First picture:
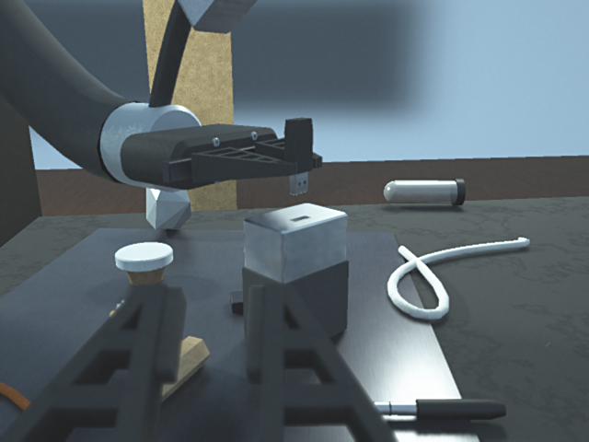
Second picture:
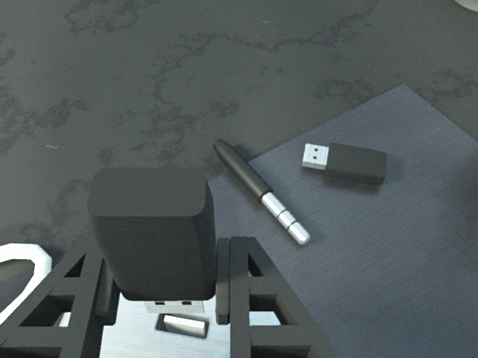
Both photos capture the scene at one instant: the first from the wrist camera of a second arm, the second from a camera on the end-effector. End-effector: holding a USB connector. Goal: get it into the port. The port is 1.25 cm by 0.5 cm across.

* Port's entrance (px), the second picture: (182, 324)
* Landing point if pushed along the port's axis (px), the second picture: (183, 327)
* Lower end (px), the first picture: (298, 192)
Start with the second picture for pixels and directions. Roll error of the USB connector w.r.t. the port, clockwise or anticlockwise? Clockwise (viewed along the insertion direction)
Anticlockwise
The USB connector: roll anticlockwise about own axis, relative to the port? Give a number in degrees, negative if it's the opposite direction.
11
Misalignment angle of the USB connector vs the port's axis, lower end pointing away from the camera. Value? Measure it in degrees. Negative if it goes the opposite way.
0
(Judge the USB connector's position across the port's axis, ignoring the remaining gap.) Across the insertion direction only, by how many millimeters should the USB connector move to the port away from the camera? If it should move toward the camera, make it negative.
+0.8 mm
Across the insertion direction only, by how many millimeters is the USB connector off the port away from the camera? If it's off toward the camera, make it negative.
-0.8 mm
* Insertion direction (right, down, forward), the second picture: [-0.01, 0.60, 0.80]
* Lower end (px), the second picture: (176, 303)
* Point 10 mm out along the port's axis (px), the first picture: (300, 201)
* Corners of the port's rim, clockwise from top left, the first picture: (289, 219), (304, 215), (311, 217), (295, 221)
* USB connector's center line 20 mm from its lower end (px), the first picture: (298, 157)
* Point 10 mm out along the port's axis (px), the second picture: (178, 308)
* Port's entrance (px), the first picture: (300, 218)
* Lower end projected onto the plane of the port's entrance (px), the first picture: (298, 218)
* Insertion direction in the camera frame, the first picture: [0.00, 0.96, 0.28]
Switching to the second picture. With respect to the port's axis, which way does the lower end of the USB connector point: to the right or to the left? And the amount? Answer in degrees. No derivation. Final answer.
0 degrees
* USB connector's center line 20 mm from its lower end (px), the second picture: (165, 259)
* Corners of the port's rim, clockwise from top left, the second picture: (160, 309), (210, 318), (206, 339), (154, 329)
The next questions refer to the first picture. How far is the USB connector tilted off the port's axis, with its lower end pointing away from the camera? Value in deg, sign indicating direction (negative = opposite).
0
